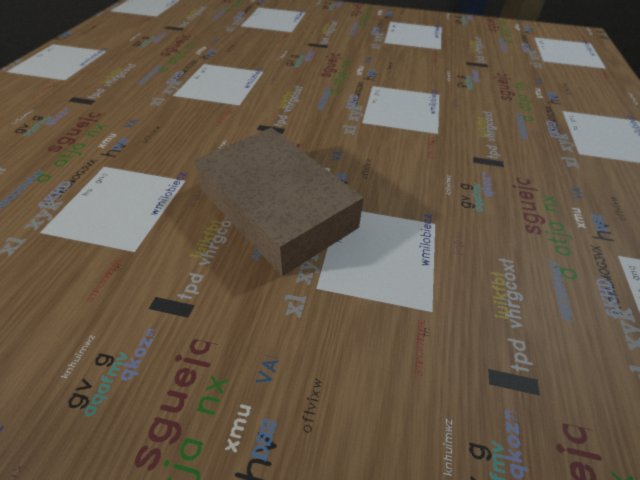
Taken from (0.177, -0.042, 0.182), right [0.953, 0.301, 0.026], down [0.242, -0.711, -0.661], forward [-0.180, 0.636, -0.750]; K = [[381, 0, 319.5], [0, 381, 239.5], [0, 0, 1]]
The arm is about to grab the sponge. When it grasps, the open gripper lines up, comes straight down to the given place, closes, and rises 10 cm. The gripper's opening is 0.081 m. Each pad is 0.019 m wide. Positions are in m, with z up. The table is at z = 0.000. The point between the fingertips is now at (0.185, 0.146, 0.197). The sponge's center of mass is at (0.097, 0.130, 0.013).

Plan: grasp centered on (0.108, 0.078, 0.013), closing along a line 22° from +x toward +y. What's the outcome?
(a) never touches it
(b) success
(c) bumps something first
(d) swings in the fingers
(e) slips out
e
